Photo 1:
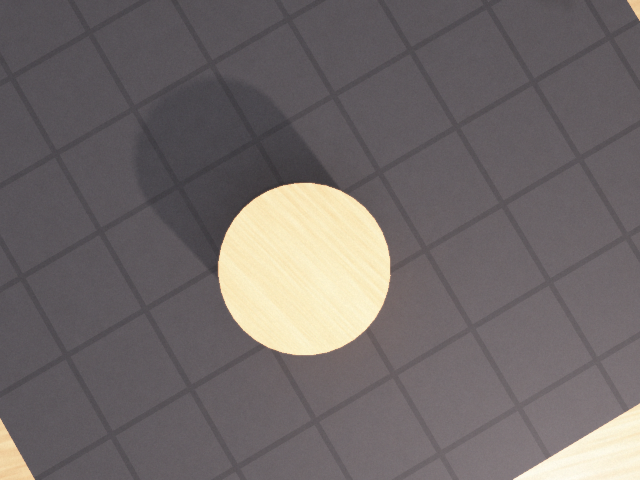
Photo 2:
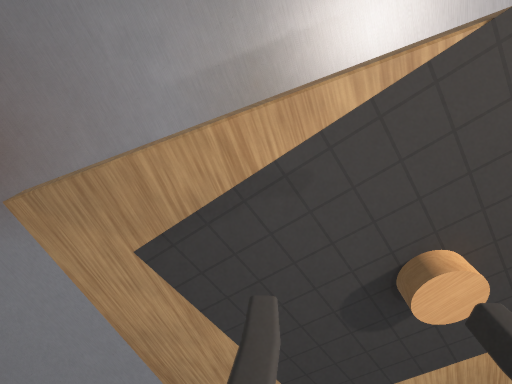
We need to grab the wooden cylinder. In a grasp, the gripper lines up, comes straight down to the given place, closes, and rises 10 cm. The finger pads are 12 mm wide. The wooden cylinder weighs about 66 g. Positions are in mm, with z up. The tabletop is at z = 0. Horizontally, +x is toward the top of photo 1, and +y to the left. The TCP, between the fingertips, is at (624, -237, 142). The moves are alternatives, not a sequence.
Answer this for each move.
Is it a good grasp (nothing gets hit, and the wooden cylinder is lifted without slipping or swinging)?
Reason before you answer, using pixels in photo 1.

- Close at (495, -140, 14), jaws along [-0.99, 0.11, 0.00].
Open fingertips: (374, 345) and (391, 191)
Their height above the table: 14 mm
Way in: clear.
The fingers overlap it by 15 mm from their tips.
They only catch its edge, so the first finger pushes it aside.
Answer: No

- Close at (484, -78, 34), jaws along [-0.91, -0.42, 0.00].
Open fingertips: (195, 220) and (268, 377)
Their height above the table: 34 mm
Way in: clear.
Between the pads: nothing. They close 5 mm short of it.
Answer: No
